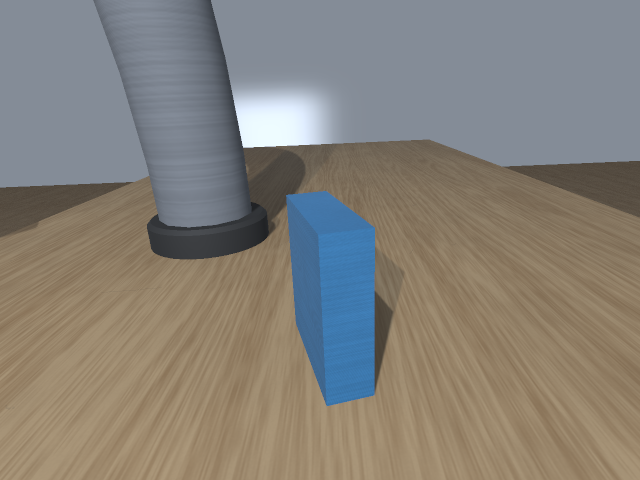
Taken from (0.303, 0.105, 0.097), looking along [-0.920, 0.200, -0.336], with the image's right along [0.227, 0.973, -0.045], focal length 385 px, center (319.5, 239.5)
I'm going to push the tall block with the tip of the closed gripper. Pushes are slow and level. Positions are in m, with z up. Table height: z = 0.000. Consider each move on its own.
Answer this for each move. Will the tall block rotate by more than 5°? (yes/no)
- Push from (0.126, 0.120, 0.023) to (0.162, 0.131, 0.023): no
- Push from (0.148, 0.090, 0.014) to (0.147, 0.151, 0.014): yes
